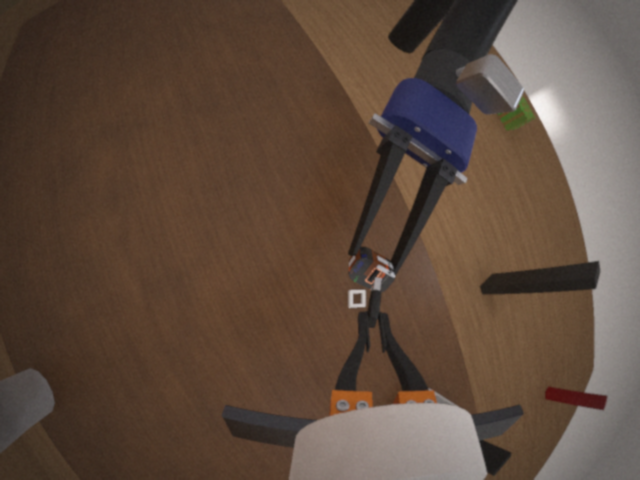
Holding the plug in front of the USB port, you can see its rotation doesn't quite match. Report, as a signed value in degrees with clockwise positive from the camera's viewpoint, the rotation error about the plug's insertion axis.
-27 degrees
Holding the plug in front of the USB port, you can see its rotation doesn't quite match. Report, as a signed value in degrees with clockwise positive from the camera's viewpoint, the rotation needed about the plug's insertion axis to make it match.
+27 degrees
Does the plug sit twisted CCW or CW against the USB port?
It sits twisted 27° CCW.
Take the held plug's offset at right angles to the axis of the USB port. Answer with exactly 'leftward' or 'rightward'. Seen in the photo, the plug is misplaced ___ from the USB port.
rightward
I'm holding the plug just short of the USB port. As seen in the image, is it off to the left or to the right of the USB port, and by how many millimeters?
To the right, 2 mm
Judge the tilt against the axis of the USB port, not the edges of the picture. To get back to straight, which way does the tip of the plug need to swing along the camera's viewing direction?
Away from the camera
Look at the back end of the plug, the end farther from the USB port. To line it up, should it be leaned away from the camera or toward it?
Toward it
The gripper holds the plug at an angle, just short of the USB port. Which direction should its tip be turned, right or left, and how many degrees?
Left, 11 degrees
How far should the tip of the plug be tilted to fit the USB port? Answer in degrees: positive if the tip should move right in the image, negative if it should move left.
-11°
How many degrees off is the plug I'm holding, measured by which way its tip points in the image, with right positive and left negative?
11°
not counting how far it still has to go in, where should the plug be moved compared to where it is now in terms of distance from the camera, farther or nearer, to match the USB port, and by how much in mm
farther, 2 mm
